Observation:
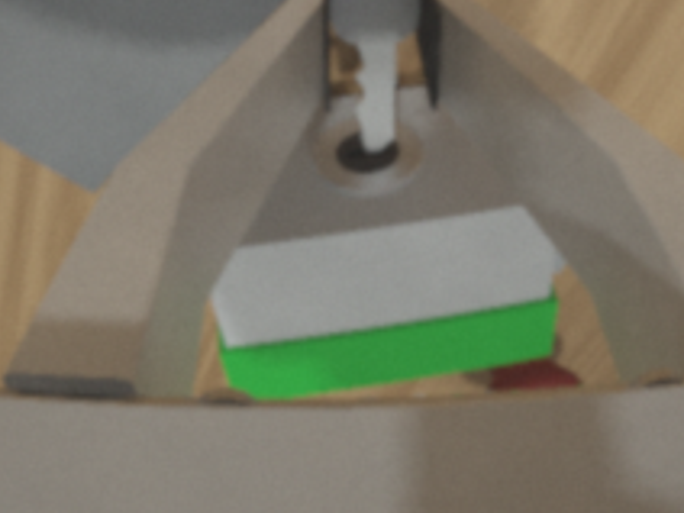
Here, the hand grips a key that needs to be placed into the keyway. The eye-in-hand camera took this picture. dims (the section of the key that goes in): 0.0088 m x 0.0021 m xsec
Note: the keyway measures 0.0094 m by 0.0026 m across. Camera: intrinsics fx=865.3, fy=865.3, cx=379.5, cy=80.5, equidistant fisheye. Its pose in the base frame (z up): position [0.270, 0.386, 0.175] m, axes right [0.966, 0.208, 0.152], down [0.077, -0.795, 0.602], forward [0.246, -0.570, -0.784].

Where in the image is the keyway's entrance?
[367, 151]

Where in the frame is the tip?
[372, 147]

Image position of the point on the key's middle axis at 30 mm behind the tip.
[374, 23]

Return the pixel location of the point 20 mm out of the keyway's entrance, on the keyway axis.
[361, 82]

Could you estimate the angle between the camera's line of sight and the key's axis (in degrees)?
58.7°

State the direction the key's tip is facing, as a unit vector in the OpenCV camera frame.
[-0.02, 0.89, 0.45]

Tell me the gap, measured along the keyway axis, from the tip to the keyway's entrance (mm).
3.4 mm

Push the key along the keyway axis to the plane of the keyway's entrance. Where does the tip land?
[373, 158]

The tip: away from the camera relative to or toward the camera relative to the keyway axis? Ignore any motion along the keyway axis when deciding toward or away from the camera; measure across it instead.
toward

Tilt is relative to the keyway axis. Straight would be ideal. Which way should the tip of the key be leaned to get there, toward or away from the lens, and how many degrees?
Away from the lens, 10.9°

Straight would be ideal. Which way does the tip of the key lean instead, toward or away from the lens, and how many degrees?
Toward the lens, 10.9°

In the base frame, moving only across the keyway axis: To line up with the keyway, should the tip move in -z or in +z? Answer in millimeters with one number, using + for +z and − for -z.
-2.5

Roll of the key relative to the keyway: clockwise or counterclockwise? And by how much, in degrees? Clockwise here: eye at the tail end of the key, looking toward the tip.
Can't tell exactly from this view: probably between 10.0° clockwise and 19.0° counterclockwise. I'd look again from closer, or from another side.

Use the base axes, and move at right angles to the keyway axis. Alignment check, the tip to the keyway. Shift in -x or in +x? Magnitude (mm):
-x, 1.0 mm

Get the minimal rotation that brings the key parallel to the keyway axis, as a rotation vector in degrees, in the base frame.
[10, 3, 6]

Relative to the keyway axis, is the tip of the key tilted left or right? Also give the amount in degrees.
left, 4.6°

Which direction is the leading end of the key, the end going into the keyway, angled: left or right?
left

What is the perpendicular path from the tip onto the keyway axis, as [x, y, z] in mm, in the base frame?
[-1.0, -0.3, -2.5]

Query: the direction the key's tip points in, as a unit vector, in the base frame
[0.16, -0.97, 0.18]
